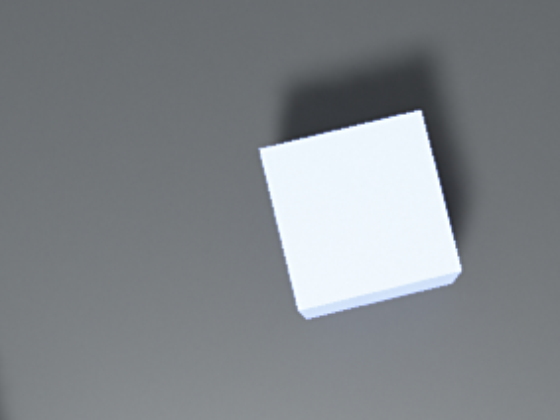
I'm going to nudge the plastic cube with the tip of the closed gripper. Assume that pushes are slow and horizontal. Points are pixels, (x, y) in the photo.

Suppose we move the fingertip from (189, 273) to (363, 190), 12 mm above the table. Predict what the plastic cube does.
It slides, and turns clockwise by about 25° (seen from above).
